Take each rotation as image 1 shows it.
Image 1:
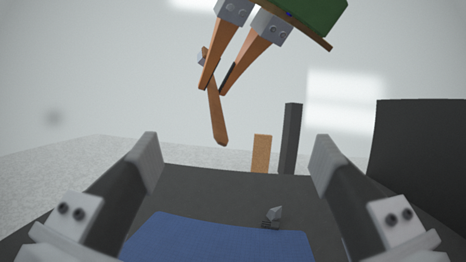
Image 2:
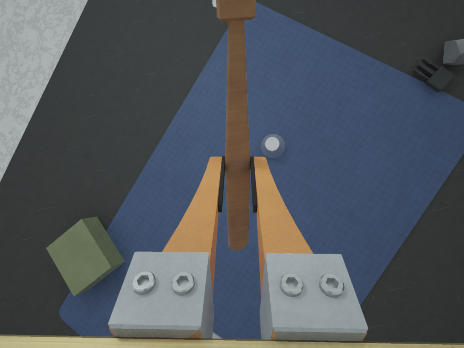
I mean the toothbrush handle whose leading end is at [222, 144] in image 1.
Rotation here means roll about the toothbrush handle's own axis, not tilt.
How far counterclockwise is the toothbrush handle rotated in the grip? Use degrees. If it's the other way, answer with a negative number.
-18
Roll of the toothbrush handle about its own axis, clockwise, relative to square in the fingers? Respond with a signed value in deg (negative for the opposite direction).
18
